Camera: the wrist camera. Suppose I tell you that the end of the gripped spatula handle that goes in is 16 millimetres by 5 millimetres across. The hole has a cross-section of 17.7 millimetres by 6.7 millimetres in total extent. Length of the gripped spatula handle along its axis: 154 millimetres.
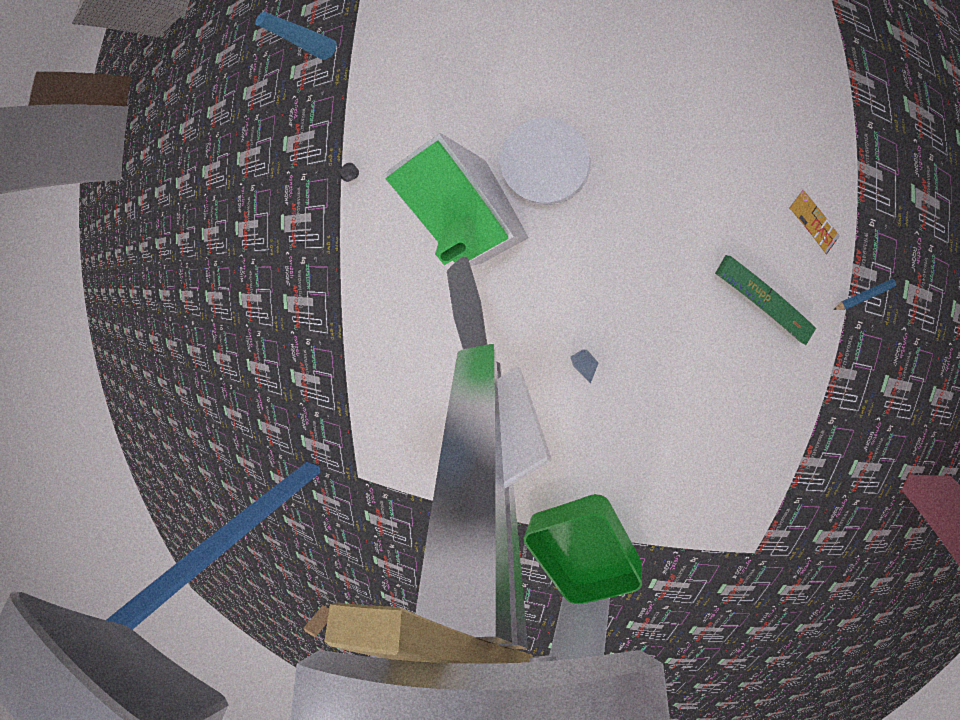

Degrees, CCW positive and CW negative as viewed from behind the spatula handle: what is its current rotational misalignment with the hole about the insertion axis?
7°

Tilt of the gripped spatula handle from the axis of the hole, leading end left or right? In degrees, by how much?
Left, 9°

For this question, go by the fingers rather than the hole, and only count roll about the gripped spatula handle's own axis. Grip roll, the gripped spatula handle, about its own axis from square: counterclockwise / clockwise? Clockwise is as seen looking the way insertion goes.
Counterclockwise

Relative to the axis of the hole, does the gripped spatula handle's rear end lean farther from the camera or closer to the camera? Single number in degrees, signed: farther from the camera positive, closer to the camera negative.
-8

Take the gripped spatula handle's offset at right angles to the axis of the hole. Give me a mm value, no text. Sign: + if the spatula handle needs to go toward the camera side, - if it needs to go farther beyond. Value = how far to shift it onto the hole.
5.3
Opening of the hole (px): (453, 252)
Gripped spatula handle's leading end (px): (457, 263)
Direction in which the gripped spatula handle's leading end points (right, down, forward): [-0.14, -0.60, 0.79]
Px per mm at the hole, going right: 1.7
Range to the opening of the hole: 23.0 cm
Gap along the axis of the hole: 3.6 mm
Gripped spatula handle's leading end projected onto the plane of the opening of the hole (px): (457, 260)
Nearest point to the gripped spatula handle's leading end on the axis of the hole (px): (452, 254)
